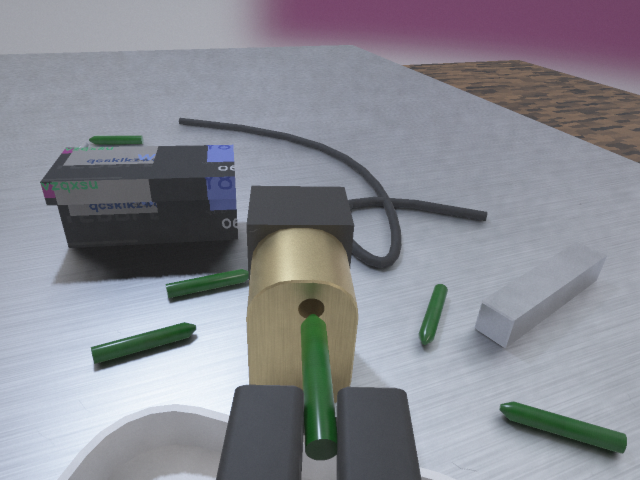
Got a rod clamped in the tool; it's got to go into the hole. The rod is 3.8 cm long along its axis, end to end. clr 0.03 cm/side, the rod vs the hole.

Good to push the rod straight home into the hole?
Yes. It's lined up and straight, so guide it straight in.
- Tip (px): (312, 317)
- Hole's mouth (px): (311, 308)
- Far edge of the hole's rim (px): (312, 319)
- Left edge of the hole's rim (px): (298, 310)
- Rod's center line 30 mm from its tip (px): (319, 415)
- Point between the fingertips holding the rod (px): (320, 402)
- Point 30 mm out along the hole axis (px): (318, 403)
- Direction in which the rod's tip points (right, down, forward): [-0.06, -0.51, 0.86]
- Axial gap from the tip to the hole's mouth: 0.0033 m
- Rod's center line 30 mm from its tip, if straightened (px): (320, 417)
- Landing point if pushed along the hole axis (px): (312, 308)
